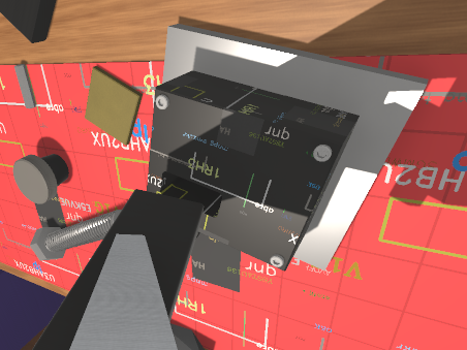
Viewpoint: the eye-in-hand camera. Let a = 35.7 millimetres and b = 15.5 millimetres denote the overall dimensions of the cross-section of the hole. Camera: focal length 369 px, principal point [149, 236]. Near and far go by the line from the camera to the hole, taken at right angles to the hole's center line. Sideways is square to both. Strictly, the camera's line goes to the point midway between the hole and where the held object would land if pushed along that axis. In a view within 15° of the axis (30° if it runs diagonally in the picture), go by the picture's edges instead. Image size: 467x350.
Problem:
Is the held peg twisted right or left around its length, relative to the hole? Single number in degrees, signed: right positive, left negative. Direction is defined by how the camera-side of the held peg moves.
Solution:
-1
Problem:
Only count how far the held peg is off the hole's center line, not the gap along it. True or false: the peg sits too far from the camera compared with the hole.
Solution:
False
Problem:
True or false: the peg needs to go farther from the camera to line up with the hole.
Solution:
True
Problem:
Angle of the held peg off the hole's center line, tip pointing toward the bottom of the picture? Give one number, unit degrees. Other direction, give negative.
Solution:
-13
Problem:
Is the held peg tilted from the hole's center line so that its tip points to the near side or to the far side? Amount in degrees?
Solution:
11 degrees to the far side
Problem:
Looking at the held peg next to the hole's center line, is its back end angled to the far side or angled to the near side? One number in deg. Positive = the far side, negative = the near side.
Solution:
-11
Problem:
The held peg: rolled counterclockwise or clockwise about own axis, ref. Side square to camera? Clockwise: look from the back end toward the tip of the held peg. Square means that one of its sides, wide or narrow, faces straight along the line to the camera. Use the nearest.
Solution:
counterclockwise
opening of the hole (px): [189, 194]
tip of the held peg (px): [167, 208]
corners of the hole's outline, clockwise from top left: [162, 170], [223, 194], [216, 218], [159, 194]
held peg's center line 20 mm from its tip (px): [156, 231]
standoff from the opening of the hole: 24.2 mm
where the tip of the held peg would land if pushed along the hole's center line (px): [191, 187]
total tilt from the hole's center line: 17 degrees
